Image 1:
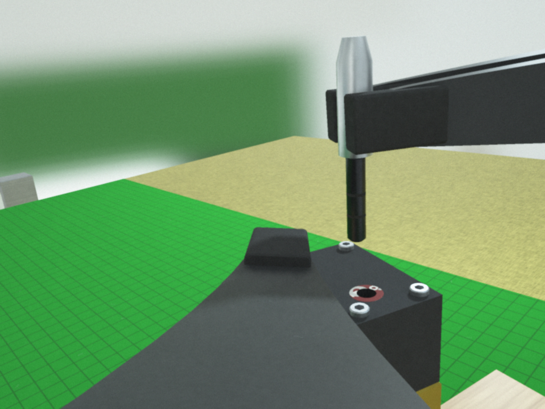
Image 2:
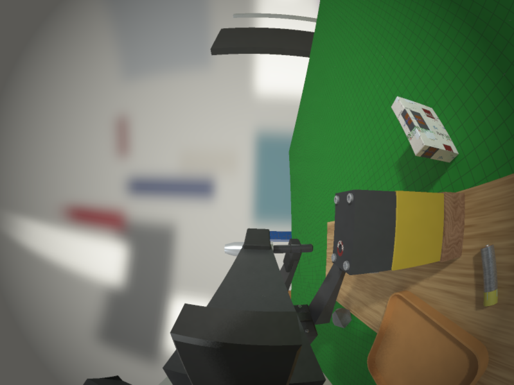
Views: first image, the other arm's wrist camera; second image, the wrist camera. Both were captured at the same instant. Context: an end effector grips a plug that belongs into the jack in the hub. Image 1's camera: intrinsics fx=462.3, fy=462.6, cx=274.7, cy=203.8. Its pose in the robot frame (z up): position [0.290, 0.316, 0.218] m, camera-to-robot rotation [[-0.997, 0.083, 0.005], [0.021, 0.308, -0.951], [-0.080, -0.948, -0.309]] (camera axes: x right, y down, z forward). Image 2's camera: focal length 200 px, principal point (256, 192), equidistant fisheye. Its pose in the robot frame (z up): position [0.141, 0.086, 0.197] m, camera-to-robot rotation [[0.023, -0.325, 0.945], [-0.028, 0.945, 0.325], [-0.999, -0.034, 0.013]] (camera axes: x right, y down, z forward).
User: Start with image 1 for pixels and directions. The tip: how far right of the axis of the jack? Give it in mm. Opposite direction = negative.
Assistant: -2.9
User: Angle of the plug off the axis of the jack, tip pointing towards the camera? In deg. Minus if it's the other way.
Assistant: -2
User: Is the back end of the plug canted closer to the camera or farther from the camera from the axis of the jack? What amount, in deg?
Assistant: closer, 2°
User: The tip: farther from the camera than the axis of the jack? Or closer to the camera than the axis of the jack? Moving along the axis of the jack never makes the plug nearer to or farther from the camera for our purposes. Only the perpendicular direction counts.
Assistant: closer
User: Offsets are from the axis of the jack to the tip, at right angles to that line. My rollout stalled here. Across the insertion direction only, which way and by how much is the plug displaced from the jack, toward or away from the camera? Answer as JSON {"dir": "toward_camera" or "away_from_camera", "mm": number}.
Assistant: {"dir": "toward_camera", "mm": 1.6}
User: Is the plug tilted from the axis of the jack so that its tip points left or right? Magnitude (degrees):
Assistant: left, 1°
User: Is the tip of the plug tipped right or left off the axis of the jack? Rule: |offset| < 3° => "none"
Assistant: none
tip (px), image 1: (356, 239)
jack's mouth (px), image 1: (366, 293)
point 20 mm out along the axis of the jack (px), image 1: (365, 241)
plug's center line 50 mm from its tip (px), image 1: (354, 89)
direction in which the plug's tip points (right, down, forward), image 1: [0.07, 0.94, 0.35]
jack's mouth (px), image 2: (340, 248)
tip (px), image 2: (312, 247)
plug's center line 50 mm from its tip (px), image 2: (245, 249)
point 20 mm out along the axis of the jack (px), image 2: (315, 249)
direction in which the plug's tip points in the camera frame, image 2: [1.00, 0.00, -0.02]
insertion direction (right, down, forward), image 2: [1.00, 0.03, -0.01]
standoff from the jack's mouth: 21.4 mm
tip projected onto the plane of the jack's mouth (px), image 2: (338, 247)
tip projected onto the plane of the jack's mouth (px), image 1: (358, 295)
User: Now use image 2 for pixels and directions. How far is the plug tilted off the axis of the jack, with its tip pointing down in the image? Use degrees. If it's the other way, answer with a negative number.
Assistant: -2
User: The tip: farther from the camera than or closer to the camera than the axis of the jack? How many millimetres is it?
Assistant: farther, 3.2 mm
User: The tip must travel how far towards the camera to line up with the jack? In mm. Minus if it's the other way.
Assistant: +3.2
